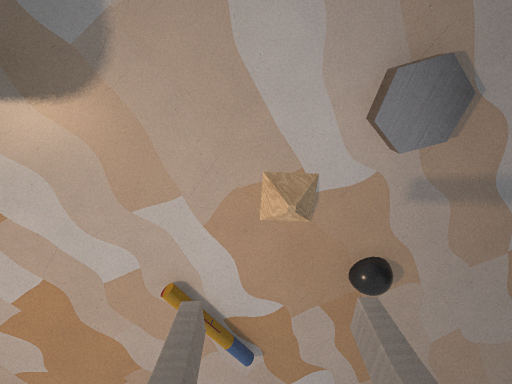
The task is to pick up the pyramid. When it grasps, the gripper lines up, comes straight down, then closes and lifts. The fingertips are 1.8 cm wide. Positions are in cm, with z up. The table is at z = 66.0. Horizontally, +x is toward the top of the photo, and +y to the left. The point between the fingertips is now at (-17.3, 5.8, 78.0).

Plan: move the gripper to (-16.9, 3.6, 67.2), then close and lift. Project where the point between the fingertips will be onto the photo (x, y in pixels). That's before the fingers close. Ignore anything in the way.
(291, 189)

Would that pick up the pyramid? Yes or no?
No

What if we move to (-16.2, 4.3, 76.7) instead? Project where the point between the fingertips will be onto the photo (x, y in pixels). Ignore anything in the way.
(311, 268)

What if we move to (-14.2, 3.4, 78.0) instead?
(354, 249)
